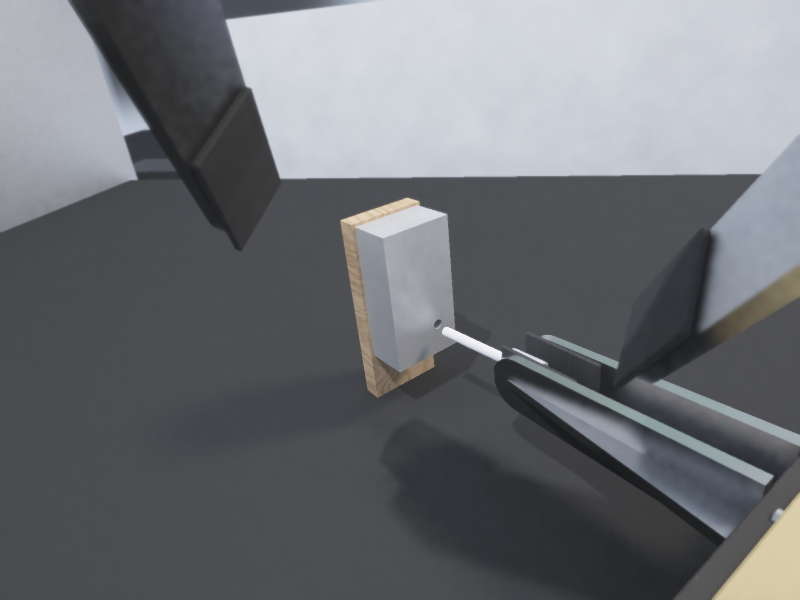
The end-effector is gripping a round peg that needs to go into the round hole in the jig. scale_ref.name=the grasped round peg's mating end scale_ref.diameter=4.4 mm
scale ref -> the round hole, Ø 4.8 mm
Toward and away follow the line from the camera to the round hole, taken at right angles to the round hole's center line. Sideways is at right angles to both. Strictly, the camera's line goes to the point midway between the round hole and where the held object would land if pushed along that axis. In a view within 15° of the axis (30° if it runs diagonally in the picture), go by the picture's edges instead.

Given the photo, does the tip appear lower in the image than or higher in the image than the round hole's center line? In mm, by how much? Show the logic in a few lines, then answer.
Tip at (445, 331), round hole at (437, 324)
Gap along the axis ≈ 5.1 mm
Pushed straight in, it lands at (438, 327)
Its miss has a component of 2.7 px toward the bottom of the picture
Scale that way ≈ 2.14 px/mm
Offset = 2.7 / 2.14 = 1.3 mm
Answer: lower, 1.3 mm
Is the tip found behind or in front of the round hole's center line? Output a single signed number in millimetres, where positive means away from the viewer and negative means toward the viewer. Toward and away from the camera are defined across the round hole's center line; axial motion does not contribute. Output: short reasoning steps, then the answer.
Tip at (445, 331), round hole at (437, 324)
Gap along the axis ≈ 5.1 mm
Pushed straight in, it lands at (438, 327)
Its miss has a component of 1.8 px away from the viewer
Scale that way ≈ 1.45 px/mm
Offset = 1.8 / 1.45 = 1.2 mm
Answer: 1.2
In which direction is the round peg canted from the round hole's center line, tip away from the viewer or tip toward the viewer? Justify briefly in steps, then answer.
Tip at (445, 331)
30 mm back along its center line: (495, 354)
If it were straight, that would be at (492, 356)
The difference has a component of 1.5 px away from the viewer
At about 1.42 px/mm, that's 1.5 / 1.42 = 1.1 mm
Its tail end leans asin(1.1 / 30) = 2° that way, so its tip points toward the viewer
Answer: toward
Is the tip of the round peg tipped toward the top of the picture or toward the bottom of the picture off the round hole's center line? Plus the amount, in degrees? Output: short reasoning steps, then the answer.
Tip at (445, 331)
30 mm back along its center line: (495, 354)
If it were straight, that would be at (492, 356)
The difference has a component of 2.5 px toward the top of the picture
At about 2.37 px/mm, that's 2.5 / 2.37 = 1.1 mm
Its tail end leans asin(1.1 / 30) = 2° that way, so its tip points toward the bottom of the picture
Answer: down, 2 degrees
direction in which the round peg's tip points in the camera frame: [-0.64, -0.29, 0.71]
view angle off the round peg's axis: 51 degrees
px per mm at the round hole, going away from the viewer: 1.5
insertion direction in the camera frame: [-0.60, -0.31, 0.73]
